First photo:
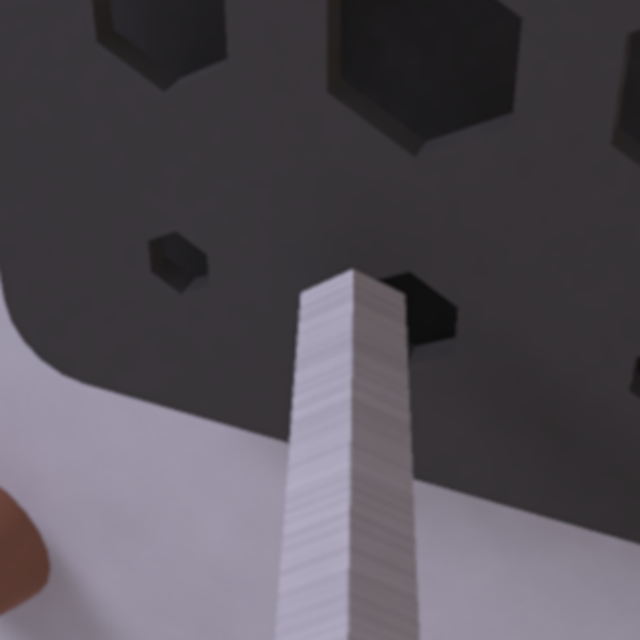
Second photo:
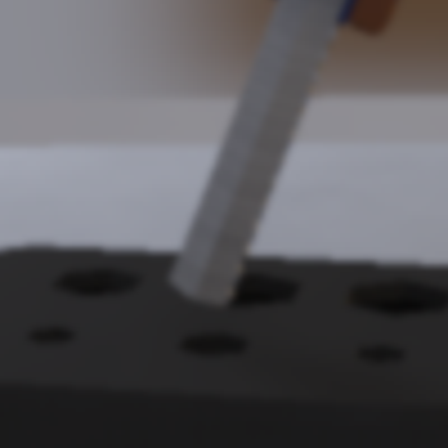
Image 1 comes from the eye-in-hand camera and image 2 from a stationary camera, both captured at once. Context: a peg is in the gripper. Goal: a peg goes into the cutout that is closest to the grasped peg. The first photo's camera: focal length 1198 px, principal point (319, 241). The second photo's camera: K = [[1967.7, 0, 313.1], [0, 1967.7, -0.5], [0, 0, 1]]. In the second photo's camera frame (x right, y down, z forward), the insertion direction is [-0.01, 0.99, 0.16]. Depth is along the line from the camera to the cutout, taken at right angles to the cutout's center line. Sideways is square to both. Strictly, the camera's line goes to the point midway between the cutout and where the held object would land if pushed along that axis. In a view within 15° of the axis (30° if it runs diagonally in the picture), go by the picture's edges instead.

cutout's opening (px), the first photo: (407, 319)
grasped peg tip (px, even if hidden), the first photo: (352, 313)
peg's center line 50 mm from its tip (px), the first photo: (348, 586)
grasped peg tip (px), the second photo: (198, 292)
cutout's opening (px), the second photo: (213, 344)
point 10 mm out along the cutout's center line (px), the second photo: (213, 303)
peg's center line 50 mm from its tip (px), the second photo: (272, 103)
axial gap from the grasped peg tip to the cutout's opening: 10.3 mm
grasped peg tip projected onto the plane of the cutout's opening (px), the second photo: (198, 333)
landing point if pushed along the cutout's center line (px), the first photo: (377, 275)
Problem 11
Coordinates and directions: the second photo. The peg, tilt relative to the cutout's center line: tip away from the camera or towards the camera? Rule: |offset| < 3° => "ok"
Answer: away
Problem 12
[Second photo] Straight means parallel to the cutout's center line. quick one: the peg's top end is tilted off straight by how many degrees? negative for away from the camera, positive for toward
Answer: +4°
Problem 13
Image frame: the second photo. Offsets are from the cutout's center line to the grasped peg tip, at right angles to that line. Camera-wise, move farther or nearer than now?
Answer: Nearer
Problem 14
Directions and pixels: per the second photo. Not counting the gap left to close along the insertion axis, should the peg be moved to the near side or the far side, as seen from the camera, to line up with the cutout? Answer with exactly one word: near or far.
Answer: near
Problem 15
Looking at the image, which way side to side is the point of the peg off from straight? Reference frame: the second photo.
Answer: Left
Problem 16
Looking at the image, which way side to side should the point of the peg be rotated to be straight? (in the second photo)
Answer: Right
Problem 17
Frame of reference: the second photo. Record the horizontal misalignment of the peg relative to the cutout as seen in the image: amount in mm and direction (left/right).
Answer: 3.6 mm left
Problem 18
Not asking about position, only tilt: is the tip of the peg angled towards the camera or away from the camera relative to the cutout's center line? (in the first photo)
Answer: away
